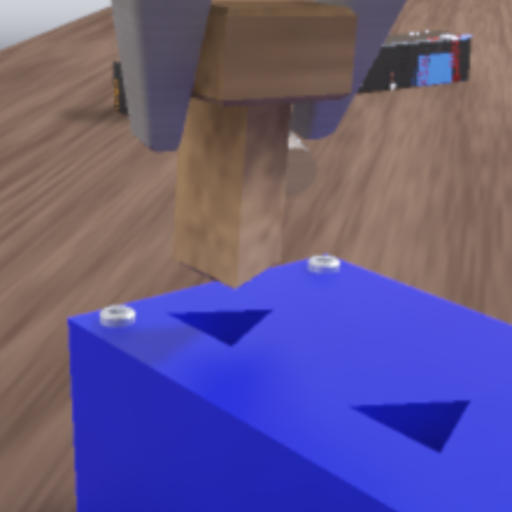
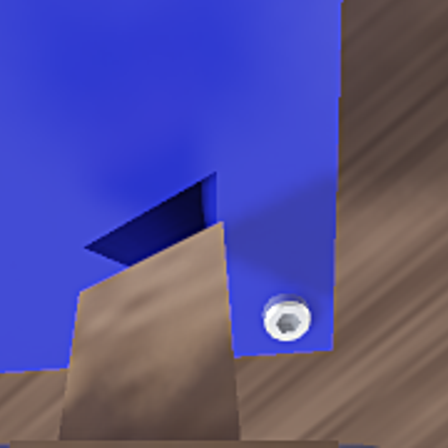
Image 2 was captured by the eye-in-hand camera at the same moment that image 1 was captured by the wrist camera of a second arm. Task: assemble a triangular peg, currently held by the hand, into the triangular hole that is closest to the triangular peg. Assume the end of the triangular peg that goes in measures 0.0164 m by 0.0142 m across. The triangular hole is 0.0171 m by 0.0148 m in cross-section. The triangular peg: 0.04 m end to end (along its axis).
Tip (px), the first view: [229, 274]
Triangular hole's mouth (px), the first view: [224, 322]
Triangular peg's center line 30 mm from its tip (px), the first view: [241, 71]
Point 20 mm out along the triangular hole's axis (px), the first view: [224, 194]
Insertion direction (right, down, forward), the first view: [0.00, 0.94, 0.35]
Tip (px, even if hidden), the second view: [174, 285]
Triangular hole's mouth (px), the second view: [172, 242]
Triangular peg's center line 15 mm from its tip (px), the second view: [174, 411]
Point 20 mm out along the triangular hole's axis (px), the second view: [187, 391]
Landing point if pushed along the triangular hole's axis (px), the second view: [169, 234]
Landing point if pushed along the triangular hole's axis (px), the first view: [229, 323]
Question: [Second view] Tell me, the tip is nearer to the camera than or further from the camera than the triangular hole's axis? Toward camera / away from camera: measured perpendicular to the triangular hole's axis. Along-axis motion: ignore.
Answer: Nearer
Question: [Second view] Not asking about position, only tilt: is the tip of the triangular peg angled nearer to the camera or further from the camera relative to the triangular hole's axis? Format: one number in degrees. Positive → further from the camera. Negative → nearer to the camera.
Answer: 0
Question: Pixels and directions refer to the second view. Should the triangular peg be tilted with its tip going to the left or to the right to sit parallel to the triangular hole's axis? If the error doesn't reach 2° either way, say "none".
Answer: Left
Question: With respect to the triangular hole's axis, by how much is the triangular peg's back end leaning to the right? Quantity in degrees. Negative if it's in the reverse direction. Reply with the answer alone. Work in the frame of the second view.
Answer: -4
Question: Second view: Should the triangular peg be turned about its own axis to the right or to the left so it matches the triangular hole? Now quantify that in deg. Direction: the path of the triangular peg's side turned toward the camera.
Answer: Left, 1°
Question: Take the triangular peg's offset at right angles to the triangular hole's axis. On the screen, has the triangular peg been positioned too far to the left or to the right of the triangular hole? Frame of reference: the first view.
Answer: It has been positioned too far to the right.
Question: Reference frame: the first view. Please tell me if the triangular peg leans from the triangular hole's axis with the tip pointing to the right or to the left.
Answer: Left
